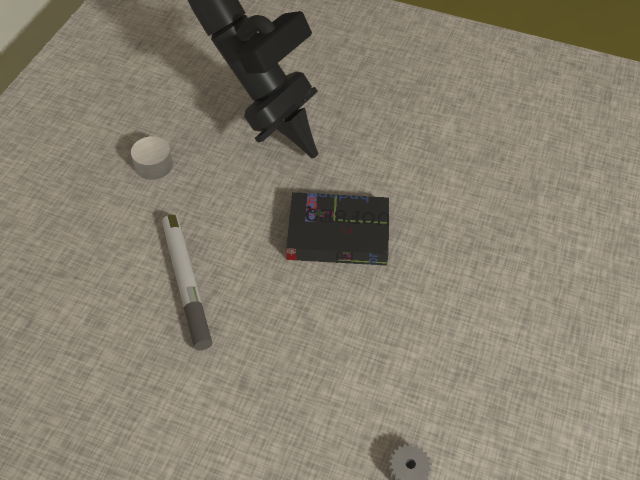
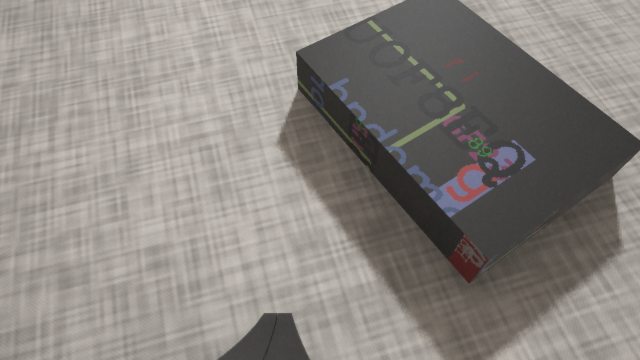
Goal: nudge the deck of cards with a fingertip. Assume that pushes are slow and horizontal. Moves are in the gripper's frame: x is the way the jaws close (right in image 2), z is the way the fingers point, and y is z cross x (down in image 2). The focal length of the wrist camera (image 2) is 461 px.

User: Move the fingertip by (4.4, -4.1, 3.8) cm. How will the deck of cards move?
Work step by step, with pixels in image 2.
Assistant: The push goes from (278, 321) to (422, 143).
In image 2, it goes mostly up.
The center of mass is at (451, 113). Projected to the push's height, it's at (453, 107).
The push's line passes through the center of mass.
Pushing up, through the center of mass, slides it with almost no turn.
Answer: It slides along with almost no turn.

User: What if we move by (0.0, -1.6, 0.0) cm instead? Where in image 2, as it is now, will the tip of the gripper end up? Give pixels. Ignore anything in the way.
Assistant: (276, 263)
